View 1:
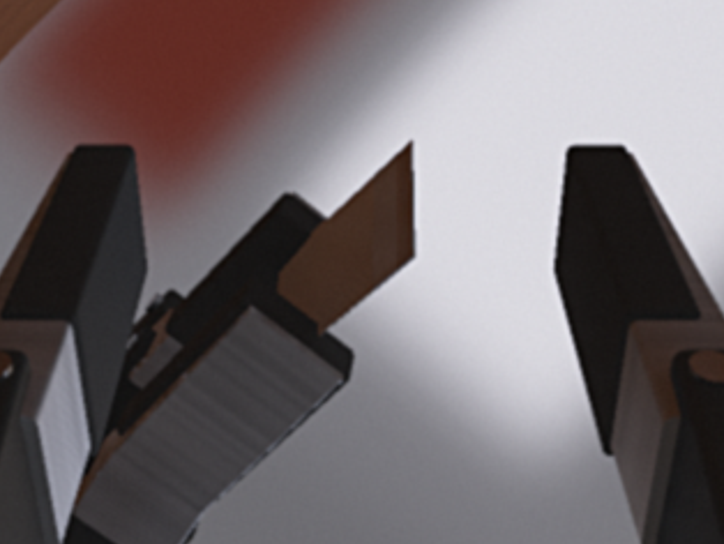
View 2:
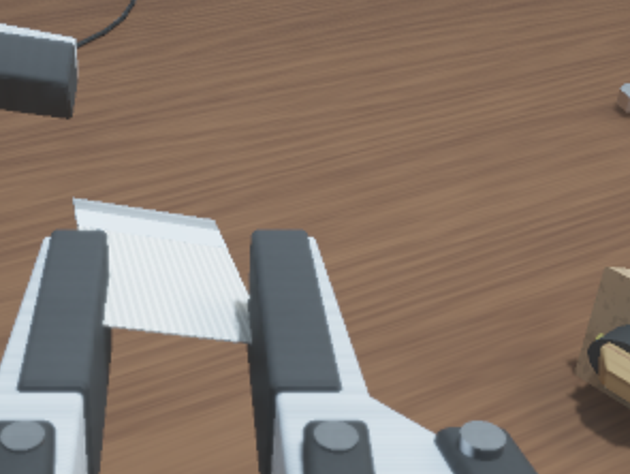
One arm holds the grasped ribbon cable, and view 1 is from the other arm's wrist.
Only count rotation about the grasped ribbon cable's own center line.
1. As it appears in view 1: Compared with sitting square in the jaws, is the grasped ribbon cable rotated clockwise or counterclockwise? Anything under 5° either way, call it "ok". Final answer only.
Counterclockwise
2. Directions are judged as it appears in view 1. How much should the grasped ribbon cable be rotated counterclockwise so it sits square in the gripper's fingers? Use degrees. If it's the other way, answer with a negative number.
-15
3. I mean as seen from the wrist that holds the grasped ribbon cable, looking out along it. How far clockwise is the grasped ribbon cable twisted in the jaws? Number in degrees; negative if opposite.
15
